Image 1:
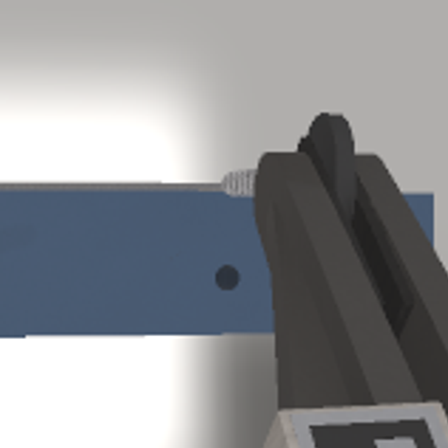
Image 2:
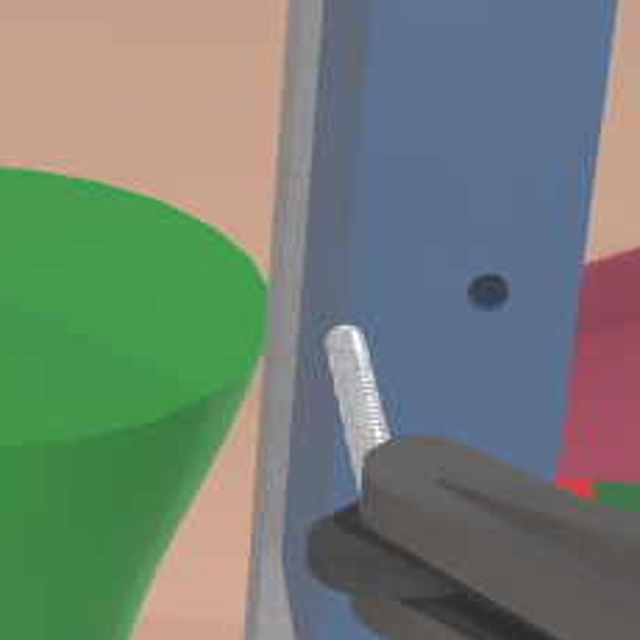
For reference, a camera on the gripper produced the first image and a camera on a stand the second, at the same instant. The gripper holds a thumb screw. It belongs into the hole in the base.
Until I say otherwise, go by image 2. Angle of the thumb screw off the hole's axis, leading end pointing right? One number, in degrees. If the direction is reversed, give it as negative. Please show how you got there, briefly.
Leading end at (344, 341)
30 mm back along its center line: (382, 497)
If it were straight, that would be at (382, 497)
The difference has a component of 0.0 px left
At about 11.09 px/mm, that's 0.0 / 11.09 = 0.0 mm
Its rear end leans asin(0.0 / 30) = 0° that way
So: 0
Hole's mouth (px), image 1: (227, 277)
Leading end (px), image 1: (232, 183)
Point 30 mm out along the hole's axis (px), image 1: (290, 291)
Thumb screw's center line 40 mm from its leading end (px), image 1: (329, 176)
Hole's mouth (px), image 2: (488, 292)
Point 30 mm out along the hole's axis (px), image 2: (538, 439)
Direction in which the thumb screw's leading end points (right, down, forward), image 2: [-0.15, -0.51, 0.85]
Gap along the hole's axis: 7.8 mm
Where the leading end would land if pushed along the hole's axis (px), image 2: (336, 304)
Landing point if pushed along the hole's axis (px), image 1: (218, 184)
